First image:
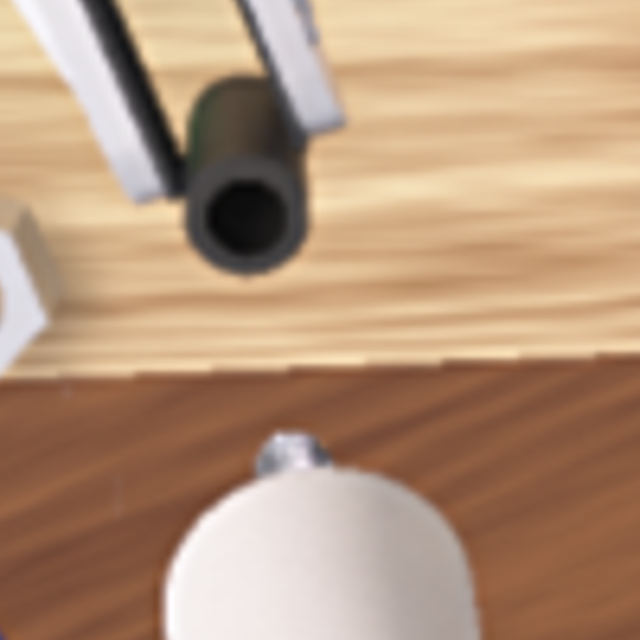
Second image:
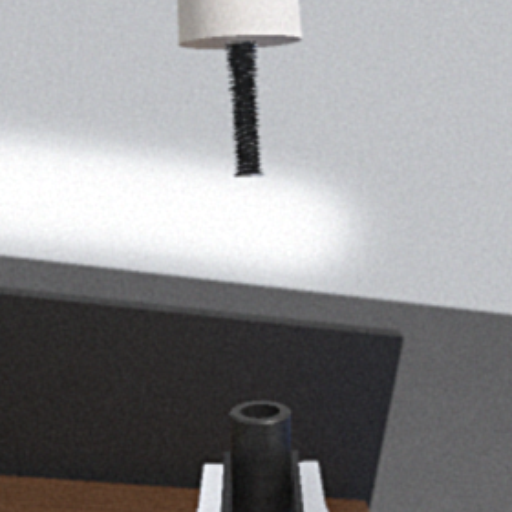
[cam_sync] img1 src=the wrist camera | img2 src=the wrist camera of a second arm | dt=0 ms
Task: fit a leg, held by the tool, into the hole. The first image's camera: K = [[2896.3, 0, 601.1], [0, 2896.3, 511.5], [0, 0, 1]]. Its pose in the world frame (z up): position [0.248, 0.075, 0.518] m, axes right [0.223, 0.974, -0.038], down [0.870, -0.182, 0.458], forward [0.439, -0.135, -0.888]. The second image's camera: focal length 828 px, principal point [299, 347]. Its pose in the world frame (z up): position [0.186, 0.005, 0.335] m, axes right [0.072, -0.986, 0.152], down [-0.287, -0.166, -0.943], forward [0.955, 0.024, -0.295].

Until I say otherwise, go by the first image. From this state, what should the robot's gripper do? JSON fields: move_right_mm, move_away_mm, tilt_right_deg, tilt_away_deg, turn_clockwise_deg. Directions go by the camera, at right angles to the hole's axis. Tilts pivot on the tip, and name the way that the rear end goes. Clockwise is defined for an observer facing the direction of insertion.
{"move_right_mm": -3.2, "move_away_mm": -5.0, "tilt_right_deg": -3, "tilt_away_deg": -1, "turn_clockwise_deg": 0}
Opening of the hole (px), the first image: [246, 218]
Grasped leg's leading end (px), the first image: [294, 465]
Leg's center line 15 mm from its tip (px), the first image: [310, 554]
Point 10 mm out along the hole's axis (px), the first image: [247, 256]
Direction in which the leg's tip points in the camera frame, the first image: [-0.17, -0.44, 0.88]
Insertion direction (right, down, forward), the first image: [-0.12, -0.42, 0.90]
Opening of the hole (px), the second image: [260, 411]
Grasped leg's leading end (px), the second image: [249, 176]
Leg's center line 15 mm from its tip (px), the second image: [243, 90]
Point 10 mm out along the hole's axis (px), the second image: [259, 360]
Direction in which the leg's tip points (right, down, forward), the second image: [0.05, 0.97, 0.25]
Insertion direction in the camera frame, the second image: [0.00, 0.96, 0.29]
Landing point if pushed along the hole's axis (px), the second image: [253, 400]
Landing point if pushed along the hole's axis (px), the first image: [284, 270]
